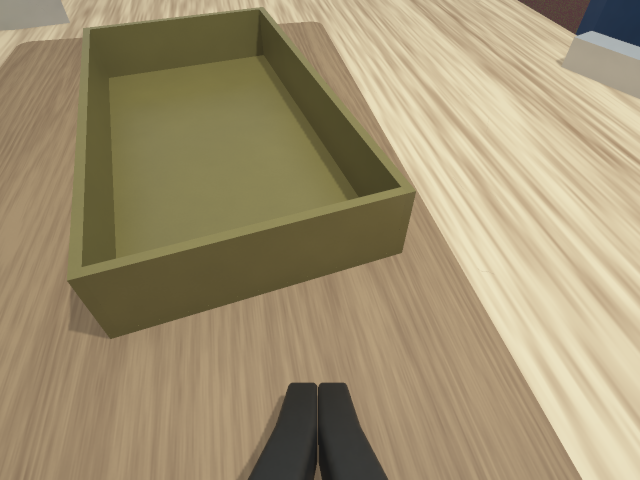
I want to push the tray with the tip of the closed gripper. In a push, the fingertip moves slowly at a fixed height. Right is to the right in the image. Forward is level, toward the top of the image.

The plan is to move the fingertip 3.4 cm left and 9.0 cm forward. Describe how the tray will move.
It slides along with almost no turn.

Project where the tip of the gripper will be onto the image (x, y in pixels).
(243, 205)

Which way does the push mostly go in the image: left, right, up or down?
up

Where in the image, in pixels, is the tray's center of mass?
(214, 130)
